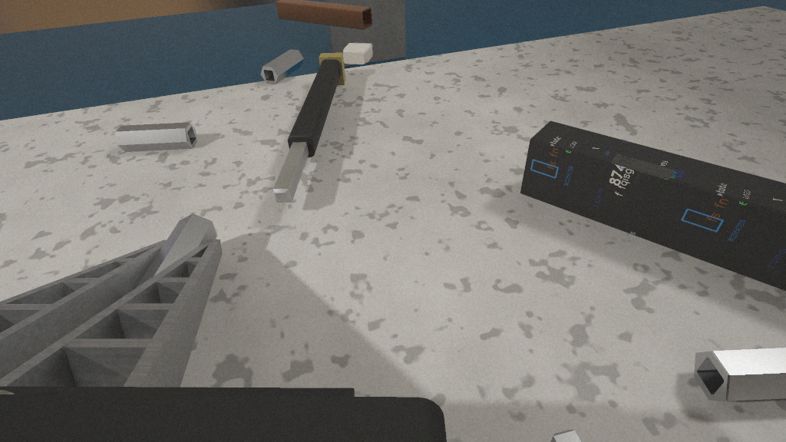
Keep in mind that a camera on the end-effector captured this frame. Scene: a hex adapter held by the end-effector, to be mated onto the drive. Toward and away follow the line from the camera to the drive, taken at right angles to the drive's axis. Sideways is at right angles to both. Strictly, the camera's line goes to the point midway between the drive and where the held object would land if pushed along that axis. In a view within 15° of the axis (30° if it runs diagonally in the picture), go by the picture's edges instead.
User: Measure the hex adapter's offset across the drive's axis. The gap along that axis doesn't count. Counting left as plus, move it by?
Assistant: -21 mm
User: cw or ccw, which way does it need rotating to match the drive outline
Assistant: cw
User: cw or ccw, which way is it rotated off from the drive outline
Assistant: ccw
